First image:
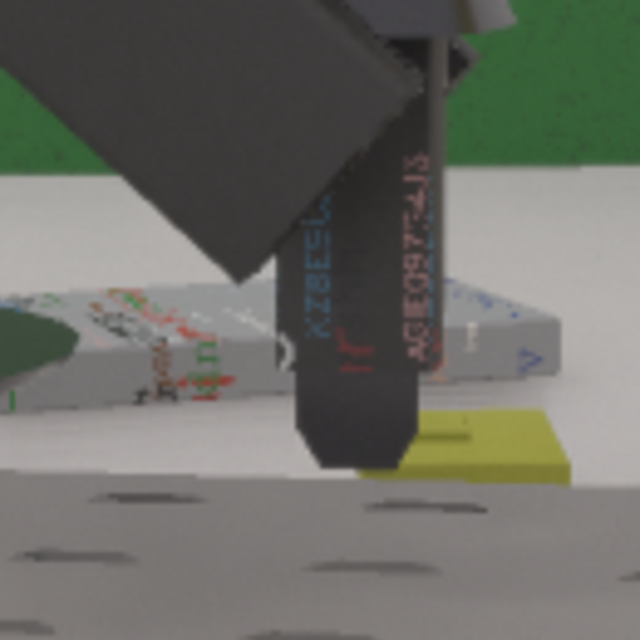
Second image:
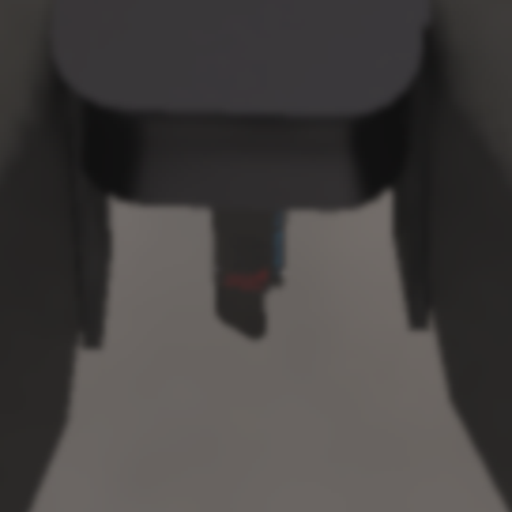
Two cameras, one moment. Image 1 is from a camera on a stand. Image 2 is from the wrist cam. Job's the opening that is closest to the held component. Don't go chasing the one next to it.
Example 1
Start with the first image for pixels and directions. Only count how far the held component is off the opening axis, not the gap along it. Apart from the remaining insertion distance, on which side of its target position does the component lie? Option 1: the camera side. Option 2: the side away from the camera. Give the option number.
1
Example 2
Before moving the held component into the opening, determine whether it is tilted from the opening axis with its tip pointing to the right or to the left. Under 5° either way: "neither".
neither
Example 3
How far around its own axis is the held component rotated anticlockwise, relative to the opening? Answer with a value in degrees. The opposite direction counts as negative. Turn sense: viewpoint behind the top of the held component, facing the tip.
-5
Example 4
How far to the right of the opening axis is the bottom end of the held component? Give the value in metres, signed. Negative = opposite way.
-0.001
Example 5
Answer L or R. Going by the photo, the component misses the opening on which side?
L
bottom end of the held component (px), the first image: (360, 468)
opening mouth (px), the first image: (375, 567)
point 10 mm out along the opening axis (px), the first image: (375, 460)
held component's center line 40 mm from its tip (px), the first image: (360, 11)
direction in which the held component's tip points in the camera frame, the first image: [0.03, 0.94, 0.35]
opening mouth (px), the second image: (238, 269)
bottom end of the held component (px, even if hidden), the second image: (256, 241)
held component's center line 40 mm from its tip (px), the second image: (247, 24)
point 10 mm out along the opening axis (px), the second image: (236, 227)
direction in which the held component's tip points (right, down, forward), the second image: [-0.06, 0.47, 0.88]
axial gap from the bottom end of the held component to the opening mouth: 0.010 m
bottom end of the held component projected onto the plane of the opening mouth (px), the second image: (257, 280)
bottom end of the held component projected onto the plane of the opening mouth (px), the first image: (359, 570)
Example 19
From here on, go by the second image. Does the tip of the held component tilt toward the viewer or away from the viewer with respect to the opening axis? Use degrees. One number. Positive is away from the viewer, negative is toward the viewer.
0
